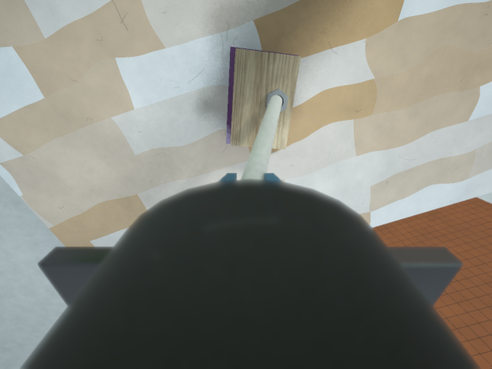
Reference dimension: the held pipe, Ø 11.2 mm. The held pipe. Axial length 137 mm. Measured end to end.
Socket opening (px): (277, 101)
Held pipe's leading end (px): (276, 101)
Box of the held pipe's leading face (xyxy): [269, 95, 282, 107]
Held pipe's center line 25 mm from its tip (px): (273, 111)
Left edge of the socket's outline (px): (270, 101)
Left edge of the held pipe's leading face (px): (269, 101)
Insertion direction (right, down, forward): [-0.08, -0.42, 0.90]
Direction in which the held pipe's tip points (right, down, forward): [0.19, -0.64, 0.75]
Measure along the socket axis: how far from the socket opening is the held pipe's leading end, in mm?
Can't tell exactly from nearly end-on: roughly 5 to 27 mm. A side view would settle it.
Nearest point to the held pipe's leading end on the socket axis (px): (279, 102)
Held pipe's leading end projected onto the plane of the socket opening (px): (274, 101)
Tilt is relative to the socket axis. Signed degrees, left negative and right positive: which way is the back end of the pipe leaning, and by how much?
-15.5°
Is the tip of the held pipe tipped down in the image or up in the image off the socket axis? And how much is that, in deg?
Up, 15.2 degrees
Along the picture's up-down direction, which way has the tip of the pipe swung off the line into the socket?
Upward
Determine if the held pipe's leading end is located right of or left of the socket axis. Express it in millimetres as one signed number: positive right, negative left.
-3
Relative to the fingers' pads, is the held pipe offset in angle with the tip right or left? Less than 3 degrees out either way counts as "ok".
Right
